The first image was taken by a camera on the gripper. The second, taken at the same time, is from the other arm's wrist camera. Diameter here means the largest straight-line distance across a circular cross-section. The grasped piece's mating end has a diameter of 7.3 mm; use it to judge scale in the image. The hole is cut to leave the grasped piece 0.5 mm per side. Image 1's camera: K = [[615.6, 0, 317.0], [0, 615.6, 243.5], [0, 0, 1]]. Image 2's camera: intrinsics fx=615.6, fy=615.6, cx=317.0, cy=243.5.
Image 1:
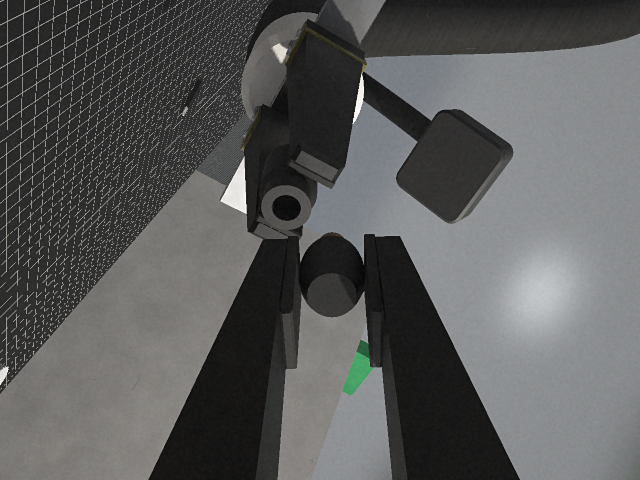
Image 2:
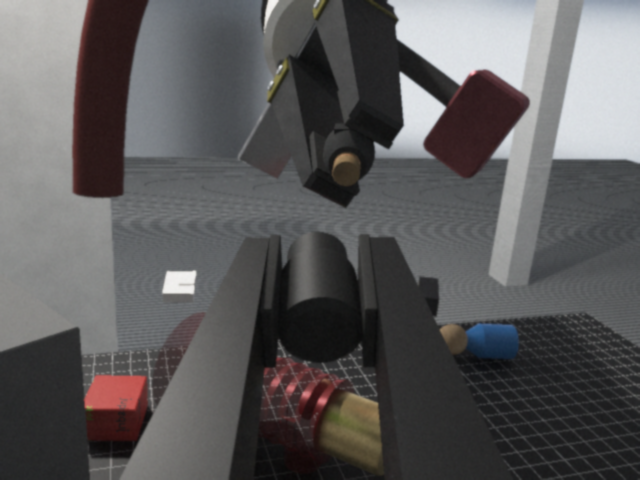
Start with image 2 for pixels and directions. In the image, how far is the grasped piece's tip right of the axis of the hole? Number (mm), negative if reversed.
+9.3

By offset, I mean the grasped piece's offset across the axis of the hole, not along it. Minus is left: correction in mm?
-9.3 mm

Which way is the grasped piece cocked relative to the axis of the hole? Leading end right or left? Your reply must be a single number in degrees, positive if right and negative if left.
-7

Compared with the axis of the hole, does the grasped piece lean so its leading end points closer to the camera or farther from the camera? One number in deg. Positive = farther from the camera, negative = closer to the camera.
-5

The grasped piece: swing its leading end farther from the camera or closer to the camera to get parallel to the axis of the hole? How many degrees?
Farther, 5 degrees

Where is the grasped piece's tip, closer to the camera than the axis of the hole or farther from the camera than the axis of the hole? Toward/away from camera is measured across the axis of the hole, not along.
Closer
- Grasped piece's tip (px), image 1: (332, 245)
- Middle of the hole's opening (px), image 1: (286, 208)
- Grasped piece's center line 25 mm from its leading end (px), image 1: (331, 289)
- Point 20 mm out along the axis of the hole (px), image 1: (281, 243)
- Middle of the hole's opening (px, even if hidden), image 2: (317, 257)
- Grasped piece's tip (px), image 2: (345, 173)
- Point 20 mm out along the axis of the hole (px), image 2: (315, 216)
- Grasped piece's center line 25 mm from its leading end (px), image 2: (350, 143)
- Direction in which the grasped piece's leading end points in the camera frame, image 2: [-0.10, 0.47, -0.88]
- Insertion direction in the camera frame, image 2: [0.03, 0.53, -0.85]
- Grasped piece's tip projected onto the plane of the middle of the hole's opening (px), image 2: (353, 219)
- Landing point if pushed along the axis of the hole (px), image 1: (331, 201)
